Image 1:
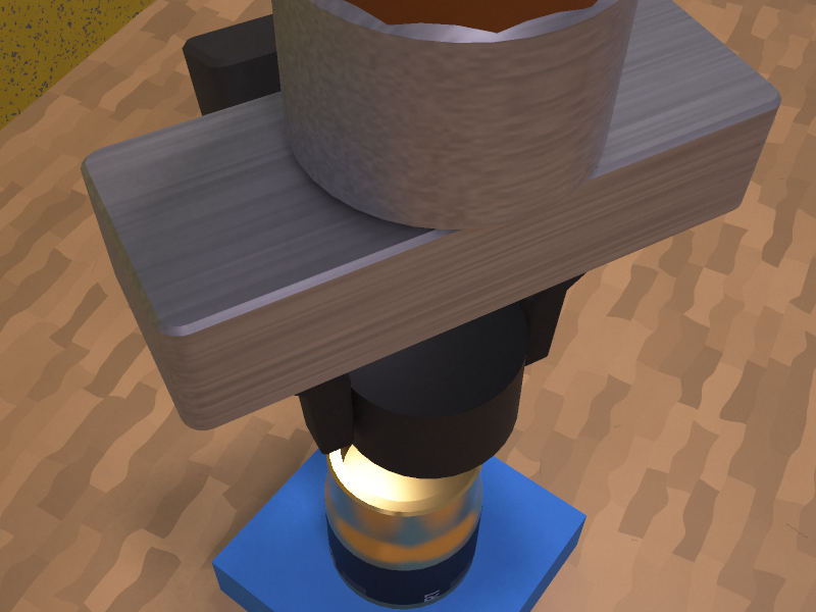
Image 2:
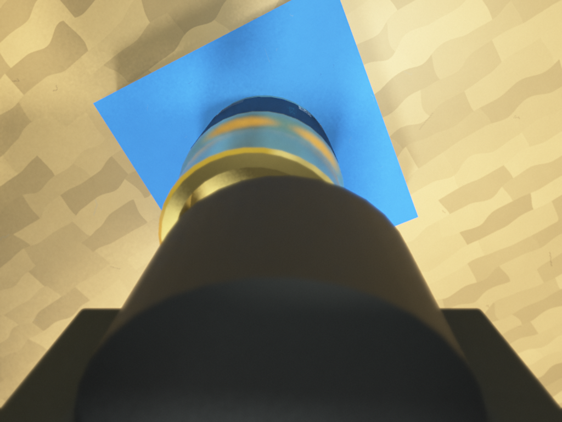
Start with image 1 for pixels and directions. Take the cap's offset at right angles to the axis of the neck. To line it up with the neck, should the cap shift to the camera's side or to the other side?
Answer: the camera's side
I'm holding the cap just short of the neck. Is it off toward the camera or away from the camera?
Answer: It's off away from the camera.
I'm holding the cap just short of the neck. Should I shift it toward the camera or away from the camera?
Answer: I should shift it toward the camera.
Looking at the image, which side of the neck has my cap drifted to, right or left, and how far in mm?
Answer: Right, 6 mm
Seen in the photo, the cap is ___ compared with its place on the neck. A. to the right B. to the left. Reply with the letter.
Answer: A
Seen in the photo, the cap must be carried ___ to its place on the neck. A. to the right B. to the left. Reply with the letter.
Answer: B
